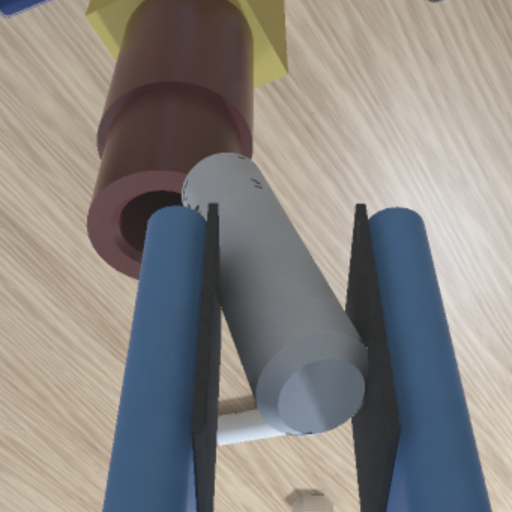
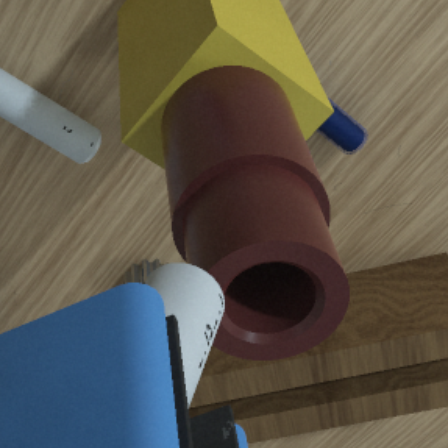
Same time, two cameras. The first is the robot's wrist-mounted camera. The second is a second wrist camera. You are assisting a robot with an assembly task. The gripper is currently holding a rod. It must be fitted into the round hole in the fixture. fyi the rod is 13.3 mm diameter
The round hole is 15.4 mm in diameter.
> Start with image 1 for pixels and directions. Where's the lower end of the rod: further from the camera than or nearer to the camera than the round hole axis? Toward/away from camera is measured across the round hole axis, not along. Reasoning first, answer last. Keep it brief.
Image 1: tip at (221, 186), round hole at (164, 230)
Image 2: tip at (186, 293), round hole at (270, 304)
Let g be the gap along the axis, d the offset away from image 1's camera, and s the offset to the right in image 1
s ≈ 8.6 mm
In image 1 it looks -8.0 mm out along the axis: 0.68 g + 0.73 d - 0.03 s = -8.0
In image 2 it looks -12.6 mm across the axis (right is positive): 1.0 d - 0.07 s = -12.6
Solving: g = 1.5 mm, d = -12.0 mm
Final answer: nearer
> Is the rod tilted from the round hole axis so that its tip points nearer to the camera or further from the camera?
further
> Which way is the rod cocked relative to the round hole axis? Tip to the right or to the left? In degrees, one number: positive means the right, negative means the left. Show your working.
Tip at (221, 186)
50 mm back along its center line: (317, 386)
If it were straight, that would be at (204, 474)
The difference has a component of 98.4 px to the right
At about 9.23 px/mm, that's 98.4 / 9.23 = 10.7 mm
Its back end leans asin(10.7 / 50) = 12° that way, so its tip points to the left
Final answer: -12
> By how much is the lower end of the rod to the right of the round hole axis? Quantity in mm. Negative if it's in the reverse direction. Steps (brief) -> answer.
Tip at (221, 186), round hole at (164, 230)
Gap along the axis ≈ 1.7 mm
Pushed straight in, it lands at (221, 179)
Its miss has a component of 52.4 px to the right
Scale that way ≈ 6.11 px/mm
Offset = 52.4 / 6.11 = 8.6 mm
Final answer: 8.6
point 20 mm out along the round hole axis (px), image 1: (151, 321)
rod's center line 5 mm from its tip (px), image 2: (178, 309)
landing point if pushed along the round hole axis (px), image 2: (185, 286)
